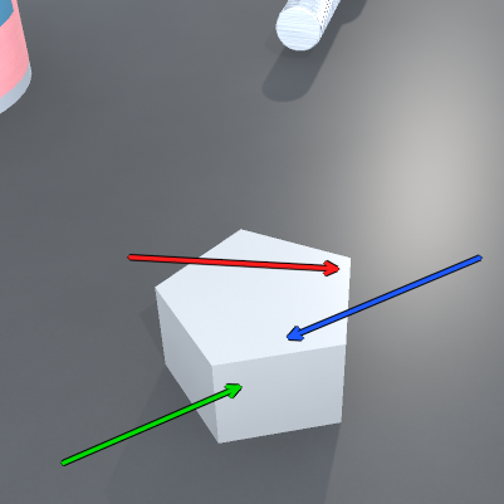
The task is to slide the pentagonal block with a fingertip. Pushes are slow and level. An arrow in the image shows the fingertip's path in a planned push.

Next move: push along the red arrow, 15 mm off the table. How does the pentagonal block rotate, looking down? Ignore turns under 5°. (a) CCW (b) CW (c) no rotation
b
